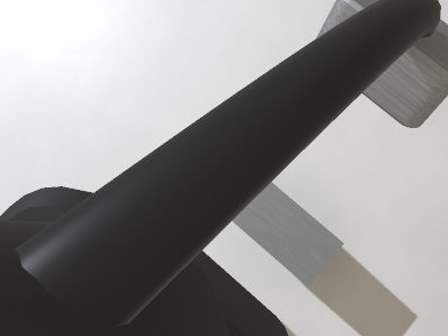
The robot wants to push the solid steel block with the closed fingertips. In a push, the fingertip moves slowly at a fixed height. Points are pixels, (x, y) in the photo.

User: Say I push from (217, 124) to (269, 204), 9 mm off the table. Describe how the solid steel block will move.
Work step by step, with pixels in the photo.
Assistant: In the photo, it goes mostly down.
The center of mass is at (285, 229).
The push's line passes through the center of mass.
Pushing down, through the center of mass, slides it with almost no turn.
Answer: It slides along with almost no turn.
